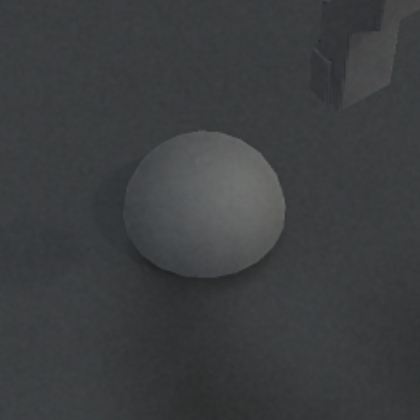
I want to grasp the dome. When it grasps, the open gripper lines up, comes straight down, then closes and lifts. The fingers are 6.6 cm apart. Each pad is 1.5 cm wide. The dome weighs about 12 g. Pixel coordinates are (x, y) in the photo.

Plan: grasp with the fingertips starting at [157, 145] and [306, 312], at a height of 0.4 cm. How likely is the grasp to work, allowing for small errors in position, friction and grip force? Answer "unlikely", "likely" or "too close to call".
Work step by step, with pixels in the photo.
Way in: clear.
The fingers overlap it by 1.7 cm from their tips.
Width at the pads: 4.0 cm
Once gripped, the pads press on it about 15° from head-on.
Weight: about 12 g
Center of mass: [204, 193], 0.1 cm horizontally from the middle of where it's gripped
The pads can hold that.
Answer: likely
